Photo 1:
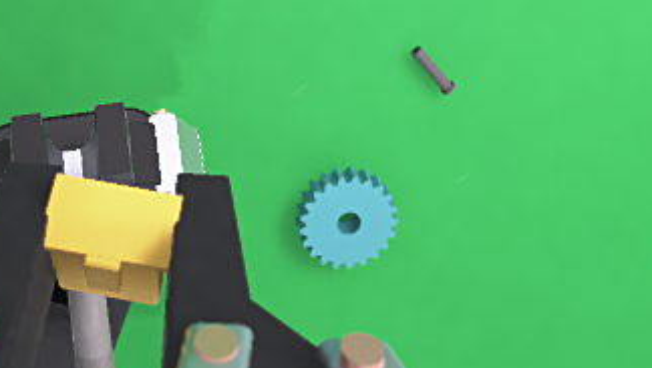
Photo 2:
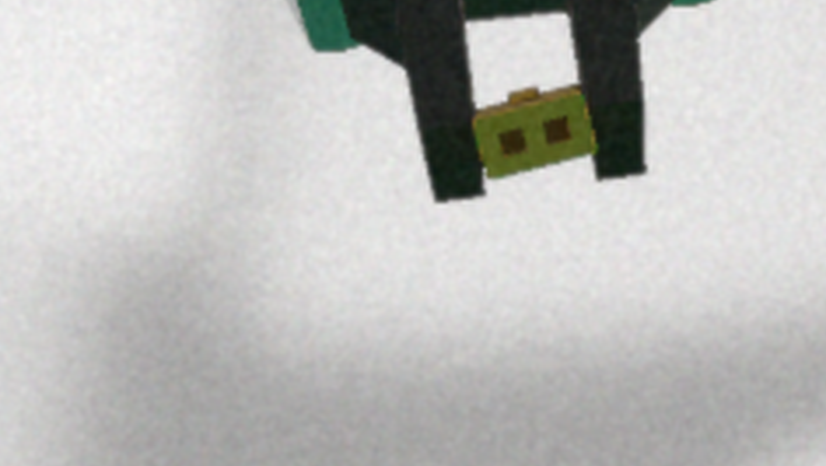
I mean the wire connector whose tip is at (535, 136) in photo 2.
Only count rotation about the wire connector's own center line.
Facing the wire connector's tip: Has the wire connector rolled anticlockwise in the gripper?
yes
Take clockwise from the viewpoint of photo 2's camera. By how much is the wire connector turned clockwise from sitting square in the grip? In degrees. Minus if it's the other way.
-7
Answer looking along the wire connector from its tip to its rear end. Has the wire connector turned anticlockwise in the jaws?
yes
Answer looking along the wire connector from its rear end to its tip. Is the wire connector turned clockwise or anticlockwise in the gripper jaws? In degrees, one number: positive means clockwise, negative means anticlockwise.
7
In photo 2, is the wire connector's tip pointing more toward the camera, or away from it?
toward
